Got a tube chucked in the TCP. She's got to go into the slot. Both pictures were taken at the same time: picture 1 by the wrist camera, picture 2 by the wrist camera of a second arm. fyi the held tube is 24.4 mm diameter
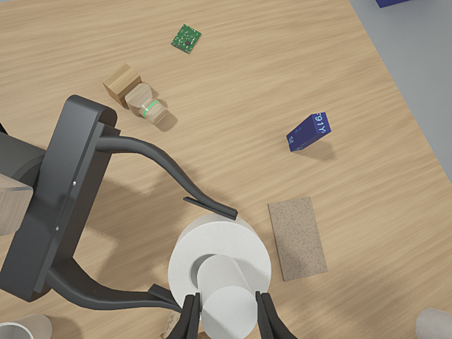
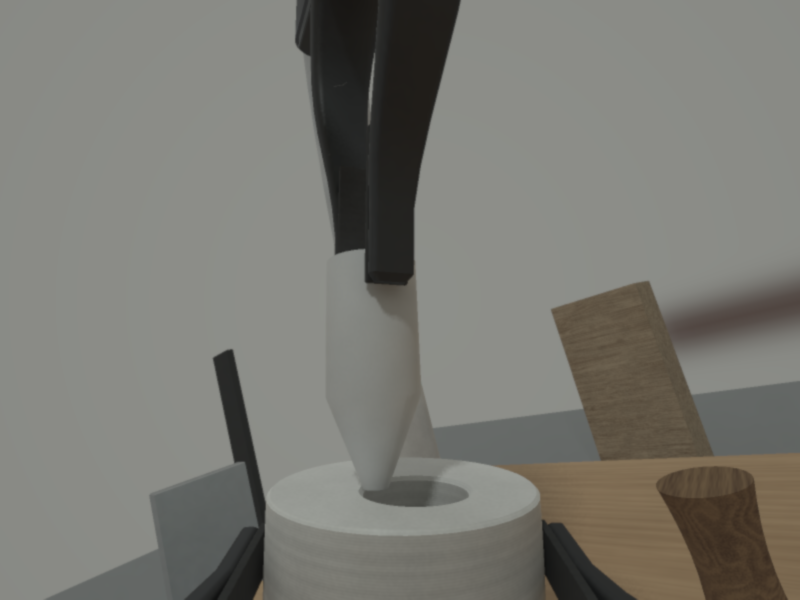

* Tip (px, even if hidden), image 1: [214, 260]
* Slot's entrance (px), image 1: [210, 274]
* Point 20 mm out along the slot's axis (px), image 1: [210, 290]
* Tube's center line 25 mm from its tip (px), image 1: [219, 278]
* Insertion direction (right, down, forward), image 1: [-0.07, -0.03, 1.00]
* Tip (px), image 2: [375, 488]
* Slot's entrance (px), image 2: [415, 489]
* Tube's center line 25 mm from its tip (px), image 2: [373, 383]
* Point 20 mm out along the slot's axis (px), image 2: [414, 405]
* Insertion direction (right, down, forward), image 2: [0.01, 0.99, -0.16]
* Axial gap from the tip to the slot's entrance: 0.5 mm
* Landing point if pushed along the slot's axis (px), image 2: [375, 490]
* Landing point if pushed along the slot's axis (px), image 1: [214, 260]
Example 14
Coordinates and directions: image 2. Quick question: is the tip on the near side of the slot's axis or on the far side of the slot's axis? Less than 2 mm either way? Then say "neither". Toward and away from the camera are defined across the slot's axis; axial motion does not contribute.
neither
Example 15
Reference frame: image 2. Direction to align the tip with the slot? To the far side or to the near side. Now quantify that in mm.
0.7 mm to the far side
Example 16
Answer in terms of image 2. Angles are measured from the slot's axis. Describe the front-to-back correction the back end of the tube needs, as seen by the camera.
Leaning toward the camera
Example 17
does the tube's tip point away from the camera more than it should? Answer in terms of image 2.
no
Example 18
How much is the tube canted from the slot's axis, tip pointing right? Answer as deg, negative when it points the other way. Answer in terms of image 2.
+2
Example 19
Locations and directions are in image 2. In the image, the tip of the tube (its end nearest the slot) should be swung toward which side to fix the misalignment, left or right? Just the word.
left
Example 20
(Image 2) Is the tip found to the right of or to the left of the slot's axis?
Left
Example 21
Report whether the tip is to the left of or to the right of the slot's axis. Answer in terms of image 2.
Left
